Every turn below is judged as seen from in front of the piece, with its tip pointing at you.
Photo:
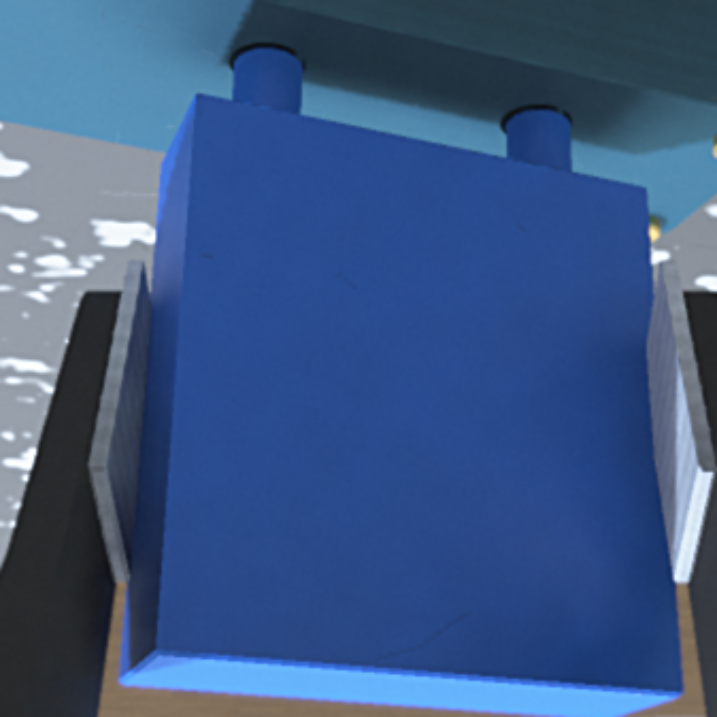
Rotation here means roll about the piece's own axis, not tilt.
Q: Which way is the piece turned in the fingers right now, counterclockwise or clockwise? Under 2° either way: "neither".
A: Counterclockwise

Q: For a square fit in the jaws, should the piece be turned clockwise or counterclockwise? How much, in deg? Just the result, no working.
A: 22° clockwise

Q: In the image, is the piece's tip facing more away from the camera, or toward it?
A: Away
